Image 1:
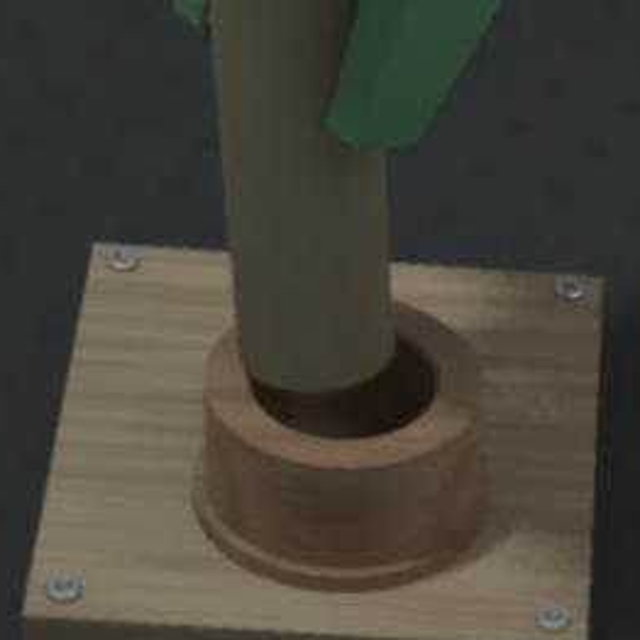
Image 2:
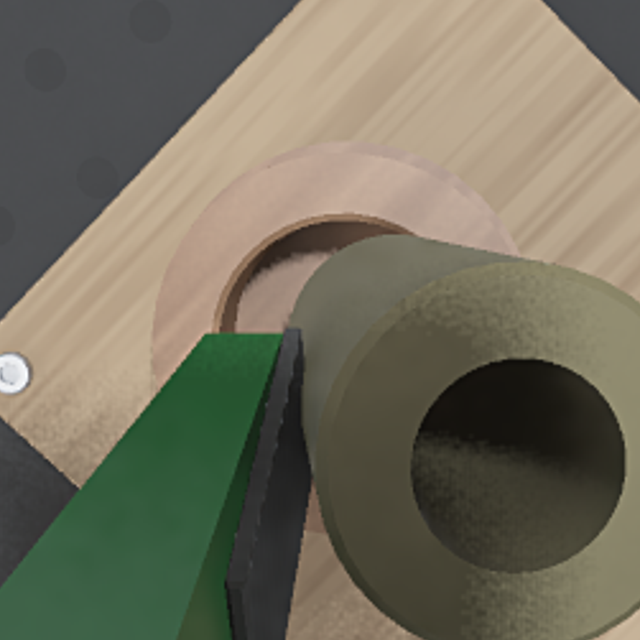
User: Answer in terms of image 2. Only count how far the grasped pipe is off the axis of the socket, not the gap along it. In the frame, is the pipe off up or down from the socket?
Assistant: up
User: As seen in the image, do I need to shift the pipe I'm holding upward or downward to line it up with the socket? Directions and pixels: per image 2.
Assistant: downward
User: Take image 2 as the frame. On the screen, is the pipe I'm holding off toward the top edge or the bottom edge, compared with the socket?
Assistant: top
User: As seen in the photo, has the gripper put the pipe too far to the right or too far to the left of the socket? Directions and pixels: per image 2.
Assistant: It has put it too far to the right.
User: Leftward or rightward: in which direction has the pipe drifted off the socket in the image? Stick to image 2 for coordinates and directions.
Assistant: Rightward
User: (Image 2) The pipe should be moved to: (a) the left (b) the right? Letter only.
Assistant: a
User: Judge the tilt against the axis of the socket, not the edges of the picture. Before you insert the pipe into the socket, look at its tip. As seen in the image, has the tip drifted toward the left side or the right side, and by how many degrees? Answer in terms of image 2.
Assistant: The left side, 5 degrees
